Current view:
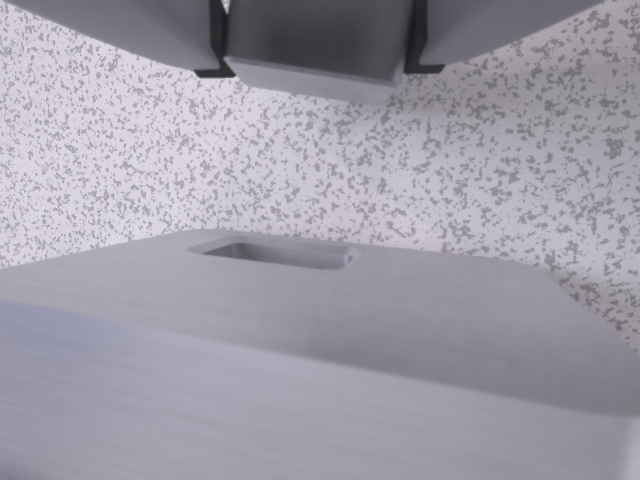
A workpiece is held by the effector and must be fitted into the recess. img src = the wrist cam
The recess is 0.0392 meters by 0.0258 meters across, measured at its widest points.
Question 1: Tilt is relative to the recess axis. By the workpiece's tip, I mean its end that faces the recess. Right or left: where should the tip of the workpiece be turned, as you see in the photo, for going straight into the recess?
right

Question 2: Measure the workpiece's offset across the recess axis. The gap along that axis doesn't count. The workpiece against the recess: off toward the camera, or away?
toward the camera

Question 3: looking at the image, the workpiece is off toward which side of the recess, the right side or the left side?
the right side

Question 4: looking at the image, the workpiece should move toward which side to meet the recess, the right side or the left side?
the left side

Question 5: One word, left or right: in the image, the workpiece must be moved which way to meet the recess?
left
